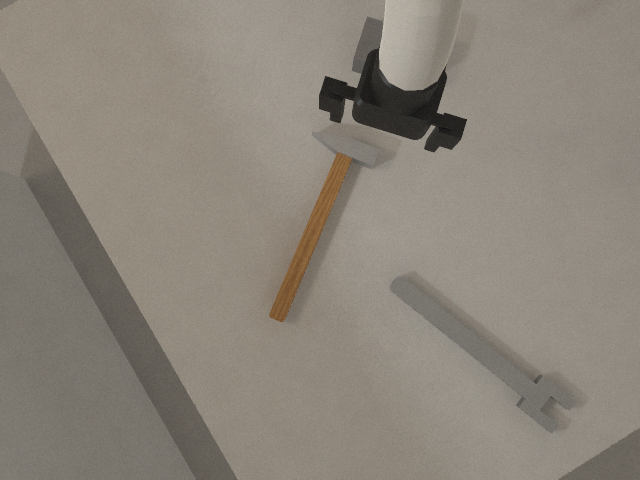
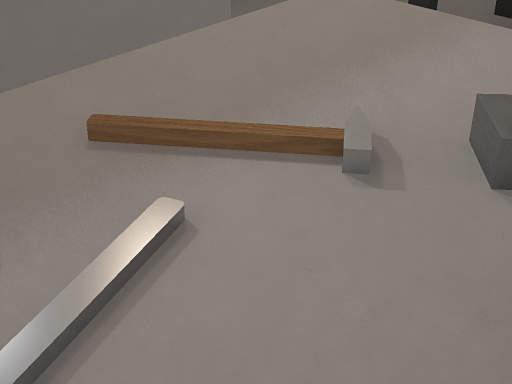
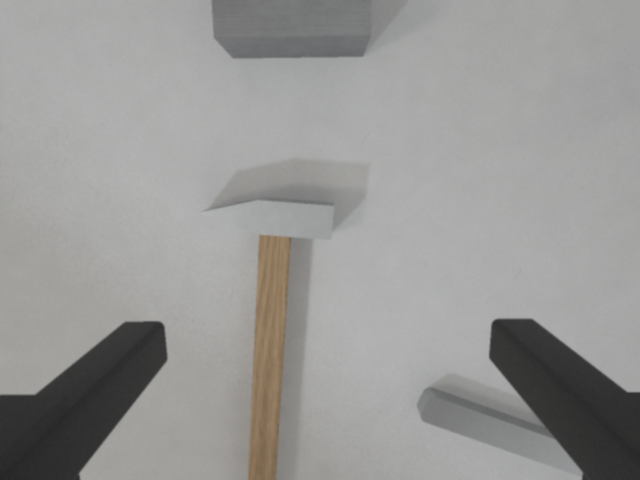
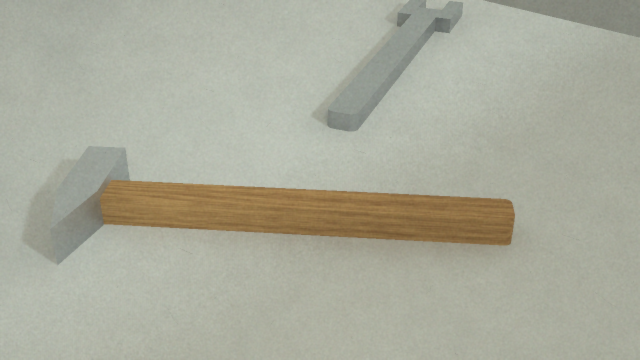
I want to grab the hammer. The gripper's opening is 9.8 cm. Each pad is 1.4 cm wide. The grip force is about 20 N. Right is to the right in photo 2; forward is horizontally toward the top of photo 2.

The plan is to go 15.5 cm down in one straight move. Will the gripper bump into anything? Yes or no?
No
